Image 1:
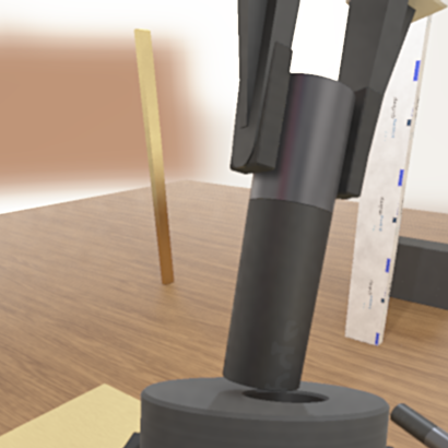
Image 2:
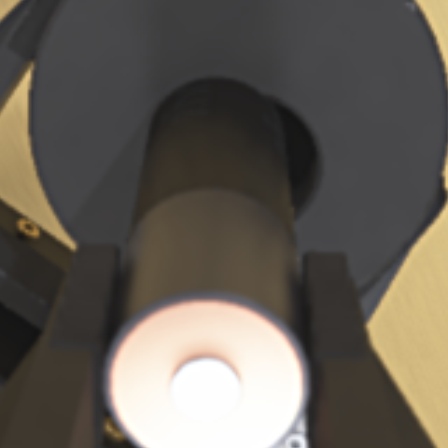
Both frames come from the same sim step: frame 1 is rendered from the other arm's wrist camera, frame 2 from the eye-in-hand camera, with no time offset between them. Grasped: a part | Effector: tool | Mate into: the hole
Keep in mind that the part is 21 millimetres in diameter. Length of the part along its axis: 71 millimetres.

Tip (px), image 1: (260, 381)
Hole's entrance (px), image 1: (285, 395)
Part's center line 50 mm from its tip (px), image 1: (295, 182)
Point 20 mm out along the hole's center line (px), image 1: (289, 319)
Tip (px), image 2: (216, 141)
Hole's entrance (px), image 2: (249, 165)
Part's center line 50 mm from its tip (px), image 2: (209, 292)
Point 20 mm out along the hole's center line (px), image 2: (244, 199)
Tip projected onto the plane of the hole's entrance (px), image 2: (217, 136)
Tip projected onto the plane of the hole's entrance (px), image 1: (260, 393)

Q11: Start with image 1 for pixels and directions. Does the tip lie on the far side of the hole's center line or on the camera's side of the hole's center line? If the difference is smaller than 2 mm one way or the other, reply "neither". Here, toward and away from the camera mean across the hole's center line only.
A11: neither

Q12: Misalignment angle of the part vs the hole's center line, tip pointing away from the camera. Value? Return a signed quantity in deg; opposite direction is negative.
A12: 5

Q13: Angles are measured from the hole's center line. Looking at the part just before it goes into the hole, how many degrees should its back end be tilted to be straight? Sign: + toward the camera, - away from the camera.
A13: -5°

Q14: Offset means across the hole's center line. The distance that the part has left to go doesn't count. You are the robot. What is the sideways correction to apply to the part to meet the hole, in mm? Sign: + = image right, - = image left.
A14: +6.7 mm

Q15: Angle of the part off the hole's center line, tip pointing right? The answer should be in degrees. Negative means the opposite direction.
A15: -7

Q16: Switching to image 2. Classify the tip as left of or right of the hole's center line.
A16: Left

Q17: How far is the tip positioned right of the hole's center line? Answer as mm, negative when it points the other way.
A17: -5.0
